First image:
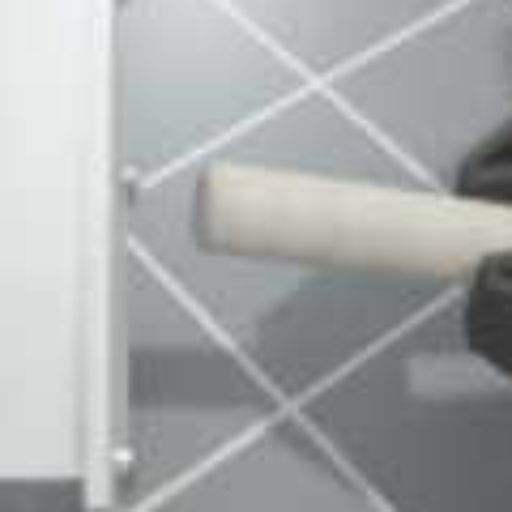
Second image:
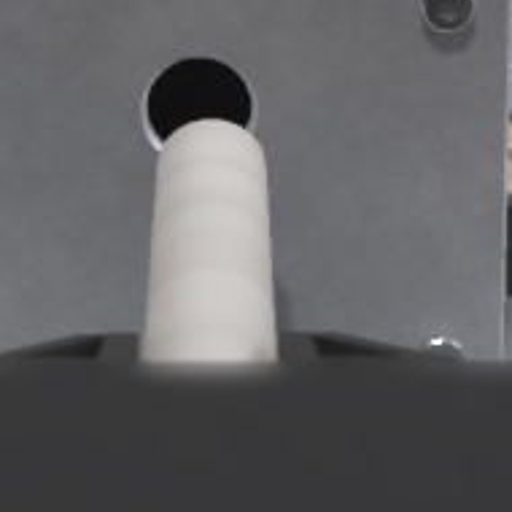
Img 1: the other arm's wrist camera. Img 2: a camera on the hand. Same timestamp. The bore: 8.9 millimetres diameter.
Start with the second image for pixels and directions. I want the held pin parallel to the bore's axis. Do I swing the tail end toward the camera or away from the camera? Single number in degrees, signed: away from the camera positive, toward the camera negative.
-13
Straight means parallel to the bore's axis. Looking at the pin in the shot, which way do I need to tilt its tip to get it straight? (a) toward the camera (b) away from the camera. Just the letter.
b
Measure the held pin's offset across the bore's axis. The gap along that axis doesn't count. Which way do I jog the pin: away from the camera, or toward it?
toward
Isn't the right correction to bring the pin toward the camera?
Yes
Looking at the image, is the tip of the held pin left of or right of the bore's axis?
right
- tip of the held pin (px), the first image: (199, 206)
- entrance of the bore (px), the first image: (119, 201)
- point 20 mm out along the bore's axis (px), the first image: (335, 197)
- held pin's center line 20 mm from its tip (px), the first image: (398, 234)
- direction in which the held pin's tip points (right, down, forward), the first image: [-0.98, -0.12, -0.15]
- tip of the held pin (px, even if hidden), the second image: (211, 163)
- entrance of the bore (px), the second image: (199, 110)
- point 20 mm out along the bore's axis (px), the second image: (199, 190)
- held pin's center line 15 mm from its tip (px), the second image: (210, 274)
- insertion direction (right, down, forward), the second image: [0.01, -0.18, 0.98]
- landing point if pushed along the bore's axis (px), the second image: (210, 135)
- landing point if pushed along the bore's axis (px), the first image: (120, 208)
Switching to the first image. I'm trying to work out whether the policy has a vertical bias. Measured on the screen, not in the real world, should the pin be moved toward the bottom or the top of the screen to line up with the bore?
Top
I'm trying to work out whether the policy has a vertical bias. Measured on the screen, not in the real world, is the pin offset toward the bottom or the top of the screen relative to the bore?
Bottom
